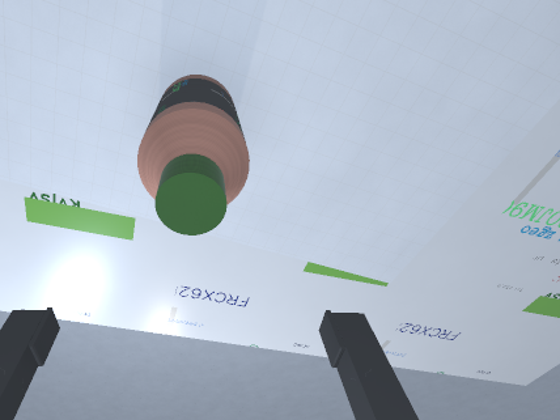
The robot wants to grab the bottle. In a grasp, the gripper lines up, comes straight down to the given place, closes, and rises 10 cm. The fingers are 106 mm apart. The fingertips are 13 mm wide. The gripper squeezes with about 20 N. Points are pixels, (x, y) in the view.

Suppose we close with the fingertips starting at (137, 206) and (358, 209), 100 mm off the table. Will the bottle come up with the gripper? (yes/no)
no
